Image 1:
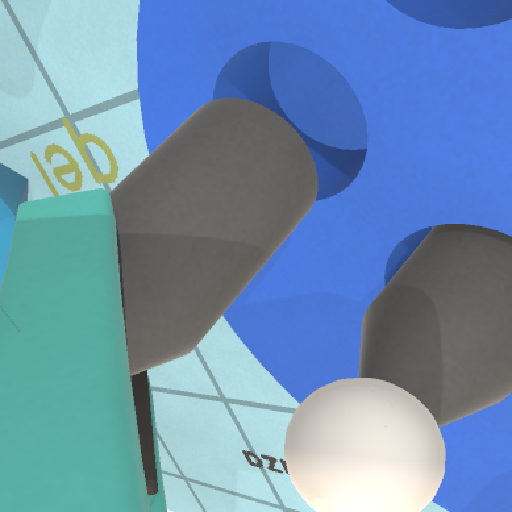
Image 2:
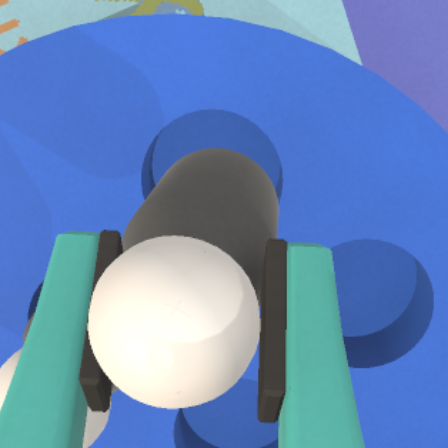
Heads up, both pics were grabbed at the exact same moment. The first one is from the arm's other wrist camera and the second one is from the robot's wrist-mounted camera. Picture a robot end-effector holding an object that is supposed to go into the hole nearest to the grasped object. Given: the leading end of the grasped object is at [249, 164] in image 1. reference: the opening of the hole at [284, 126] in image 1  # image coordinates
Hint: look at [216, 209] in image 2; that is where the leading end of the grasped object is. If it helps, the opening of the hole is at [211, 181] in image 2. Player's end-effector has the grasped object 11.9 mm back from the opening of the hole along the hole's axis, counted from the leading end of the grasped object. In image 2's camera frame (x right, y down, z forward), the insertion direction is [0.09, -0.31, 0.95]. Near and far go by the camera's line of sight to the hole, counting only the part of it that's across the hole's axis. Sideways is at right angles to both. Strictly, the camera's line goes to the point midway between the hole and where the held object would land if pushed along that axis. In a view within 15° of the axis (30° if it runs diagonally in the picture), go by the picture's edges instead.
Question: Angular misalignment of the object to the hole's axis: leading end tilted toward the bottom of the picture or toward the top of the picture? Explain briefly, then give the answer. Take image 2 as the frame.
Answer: Leading end at [216, 209]
50 mm back along its center line: [167, 341]
If it were straight, that would be at [191, 326]
The difference has a component of 15.6 px toward the bottom of the picture
At about 9.7 px/mm, that's 15.6 / 9.7 = 1.6 mm
Its rear end leans asin(1.6 / 50) = 2° that way, so its leading end points toward the top of the picture
So: up
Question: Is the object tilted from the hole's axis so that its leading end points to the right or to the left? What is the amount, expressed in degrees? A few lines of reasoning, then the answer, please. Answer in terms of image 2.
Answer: Leading end at [216, 209]
50 mm back along its center line: [167, 341]
If it were straight, that would be at [191, 326]
The difference has a component of 25.0 px to the left
At about 10.4 px/mm, that's 25.0 / 10.4 = 2.4 mm
Its rear end leans asin(2.4 / 50) = 3° that way, so its leading end points to the right
So: right, 3 deg
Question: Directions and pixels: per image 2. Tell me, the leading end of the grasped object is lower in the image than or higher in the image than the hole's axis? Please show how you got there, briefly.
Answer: Leading end at [216, 209], hole at [211, 181]
Gap along the axis ≈ 11.9 mm
Pushed straight in, it lands at [219, 194]
Its miss has a component of 12.7 px toward the bottom of the picture
Scale that way ≈ 5.78 px/mm
Offset = 12.7 / 5.78 = 2.2 mm
So: lower
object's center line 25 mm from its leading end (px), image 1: [134, 286]
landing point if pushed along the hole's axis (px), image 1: [298, 119]
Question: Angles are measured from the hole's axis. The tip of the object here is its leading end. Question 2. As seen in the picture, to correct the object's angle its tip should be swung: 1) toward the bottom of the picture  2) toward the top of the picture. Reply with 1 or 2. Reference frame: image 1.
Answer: 1
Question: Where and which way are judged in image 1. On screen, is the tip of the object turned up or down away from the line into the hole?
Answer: up
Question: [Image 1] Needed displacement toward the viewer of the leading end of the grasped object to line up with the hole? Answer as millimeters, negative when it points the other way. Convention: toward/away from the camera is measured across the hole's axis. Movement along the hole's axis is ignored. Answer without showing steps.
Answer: -2.5
